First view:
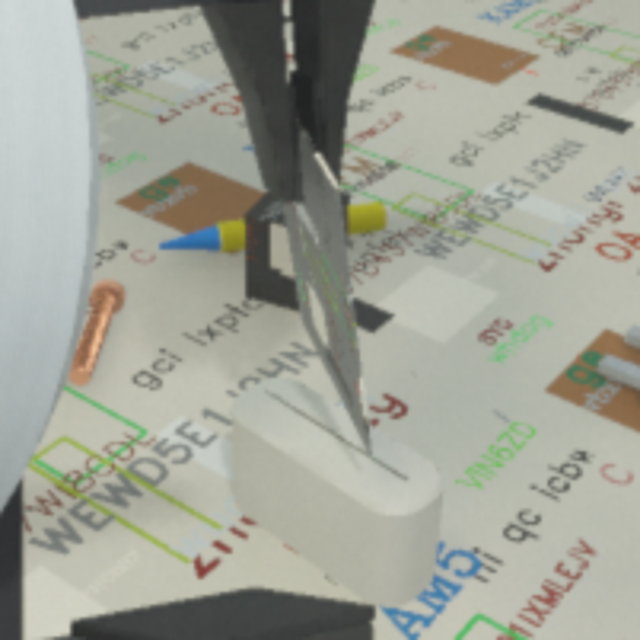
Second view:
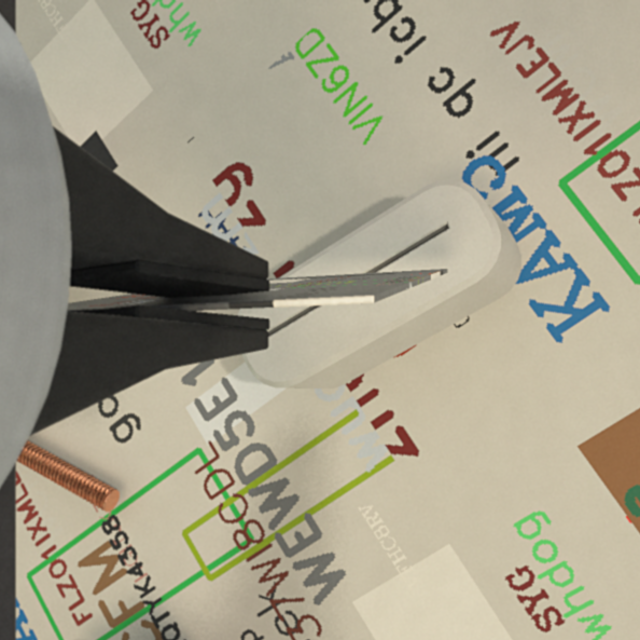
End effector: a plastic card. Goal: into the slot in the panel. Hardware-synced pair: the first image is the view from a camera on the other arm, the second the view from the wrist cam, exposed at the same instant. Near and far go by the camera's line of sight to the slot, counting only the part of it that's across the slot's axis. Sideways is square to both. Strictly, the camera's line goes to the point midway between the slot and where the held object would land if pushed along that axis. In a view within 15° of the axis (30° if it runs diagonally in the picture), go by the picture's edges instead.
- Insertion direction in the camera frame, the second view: [0.43, 0.00, 0.90]
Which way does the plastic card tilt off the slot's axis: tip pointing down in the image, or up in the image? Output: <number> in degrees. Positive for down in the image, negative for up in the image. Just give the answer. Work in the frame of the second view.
-7
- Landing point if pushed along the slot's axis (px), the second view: (347, 286)
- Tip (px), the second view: (323, 277)
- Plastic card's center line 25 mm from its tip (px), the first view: (325, 318)
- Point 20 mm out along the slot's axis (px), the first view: (335, 376)
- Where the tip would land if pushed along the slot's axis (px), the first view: (333, 432)
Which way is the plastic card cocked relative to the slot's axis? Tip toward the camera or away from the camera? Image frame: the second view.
Away
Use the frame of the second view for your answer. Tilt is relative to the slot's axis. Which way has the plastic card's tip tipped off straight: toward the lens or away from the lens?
Away from the lens, by 9°.
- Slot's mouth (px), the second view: (347, 286)
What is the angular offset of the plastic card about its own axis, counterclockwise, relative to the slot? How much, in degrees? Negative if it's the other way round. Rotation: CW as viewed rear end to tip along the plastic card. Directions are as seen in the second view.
-28
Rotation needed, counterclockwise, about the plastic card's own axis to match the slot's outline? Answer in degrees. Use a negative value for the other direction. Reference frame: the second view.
28
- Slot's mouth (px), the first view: (333, 432)
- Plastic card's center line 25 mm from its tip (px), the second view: (293, 283)
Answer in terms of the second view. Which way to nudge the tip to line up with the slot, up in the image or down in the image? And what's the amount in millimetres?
0.1 mm down
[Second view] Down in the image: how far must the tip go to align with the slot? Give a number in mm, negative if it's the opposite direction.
0.1
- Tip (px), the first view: (335, 384)
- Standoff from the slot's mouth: 17.1 mm
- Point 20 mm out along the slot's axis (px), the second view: (318, 276)
